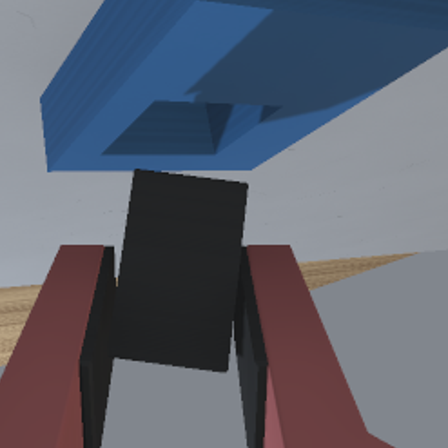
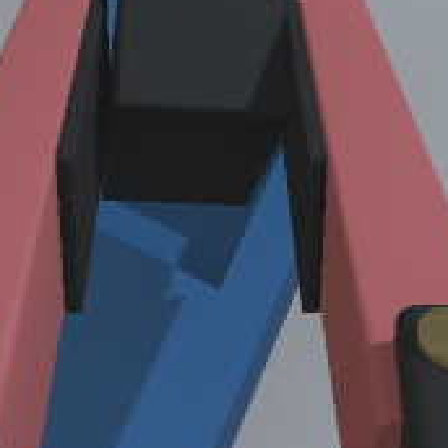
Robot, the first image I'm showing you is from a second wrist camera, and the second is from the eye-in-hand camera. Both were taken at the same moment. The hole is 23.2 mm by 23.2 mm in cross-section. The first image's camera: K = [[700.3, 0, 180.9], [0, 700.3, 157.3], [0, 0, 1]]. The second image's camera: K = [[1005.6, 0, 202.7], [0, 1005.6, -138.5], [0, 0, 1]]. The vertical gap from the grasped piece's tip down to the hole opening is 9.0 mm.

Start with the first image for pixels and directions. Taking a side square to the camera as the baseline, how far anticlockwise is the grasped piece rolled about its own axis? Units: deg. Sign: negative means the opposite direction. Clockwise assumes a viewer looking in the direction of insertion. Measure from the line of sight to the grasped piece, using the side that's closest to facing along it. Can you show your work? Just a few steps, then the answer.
Across its tip, its midline runs from (137, 179) to (243, 192)
Square to the camera, that would run from (137, 178) to (243, 192)
So it's rolled about 1° anticlockwise
Answer: +1

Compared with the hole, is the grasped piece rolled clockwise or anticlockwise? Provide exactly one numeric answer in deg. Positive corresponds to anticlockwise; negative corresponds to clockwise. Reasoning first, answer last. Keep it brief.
Across its tip, its midline runs from (137, 179) to (243, 192)
Matched to the hole, that would run from (141, 175) to (236, 195)
So it's rolled about 27° anticlockwise
Answer: +27

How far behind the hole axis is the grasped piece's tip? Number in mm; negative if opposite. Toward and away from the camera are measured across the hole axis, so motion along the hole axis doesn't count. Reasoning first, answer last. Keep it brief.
The first image: tip at (190, 185), hole at (188, 131)
The second image: tip at (175, 133), hole at (179, 166)
Let g be the gap along the axis, d the offset away from the first image's camera, and s the offset to the right in the first image
s ≈ -1.2 mm
In the first image it looks 9.0 mm out along the axis: 0.94 g + 0.34 d = 9.0
In the second image it looks 3.6 mm out along the axis: 0.31 g + 0.82 d + 0.48 s = 3.6
Solving: g = 9.0 mm, d = 1.7 mm
Answer: +1.7

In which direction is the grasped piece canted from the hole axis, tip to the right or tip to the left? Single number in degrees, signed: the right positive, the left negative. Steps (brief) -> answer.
Tip at (190, 185)
20 mm back along its center line: (174, 307)
If it were straight, that would be at (210, 305)
The difference has a component of 36.0 px to the left
At about 6.26 px/mm, that's 36.0 / 6.26 = 5.8 mm
Its back end leans asin(5.8 / 20) = 17° that way, so its tip points to the right
Answer: +17

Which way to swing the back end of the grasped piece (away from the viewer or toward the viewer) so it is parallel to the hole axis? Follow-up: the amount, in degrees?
Toward, 4 degrees

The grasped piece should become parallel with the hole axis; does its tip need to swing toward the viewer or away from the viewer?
Away

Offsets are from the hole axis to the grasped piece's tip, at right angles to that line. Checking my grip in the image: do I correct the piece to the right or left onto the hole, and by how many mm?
Right, 1.2 mm

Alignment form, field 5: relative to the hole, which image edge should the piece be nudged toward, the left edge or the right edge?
Right edge

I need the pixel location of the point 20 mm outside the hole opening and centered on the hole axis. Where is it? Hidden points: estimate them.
(208, 247)

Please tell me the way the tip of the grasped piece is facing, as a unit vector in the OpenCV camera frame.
[0.13, -0.97, 0.22]

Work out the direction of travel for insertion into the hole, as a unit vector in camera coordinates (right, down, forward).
[-0.16, -0.94, 0.30]

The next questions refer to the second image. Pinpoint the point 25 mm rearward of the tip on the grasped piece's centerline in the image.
(200, 44)

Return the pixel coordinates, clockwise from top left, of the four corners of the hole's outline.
(144, 57), (293, 122), (219, 290), (64, 210)

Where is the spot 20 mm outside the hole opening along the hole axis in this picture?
(149, 120)

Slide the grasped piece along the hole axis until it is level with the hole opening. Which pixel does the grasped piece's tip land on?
(187, 153)

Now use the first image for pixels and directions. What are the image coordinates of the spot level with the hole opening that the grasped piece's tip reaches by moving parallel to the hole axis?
(182, 135)

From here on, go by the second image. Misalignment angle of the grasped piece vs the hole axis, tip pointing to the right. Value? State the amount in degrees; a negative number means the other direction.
-16

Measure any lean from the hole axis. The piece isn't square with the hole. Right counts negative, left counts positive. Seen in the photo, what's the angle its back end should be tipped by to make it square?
16°
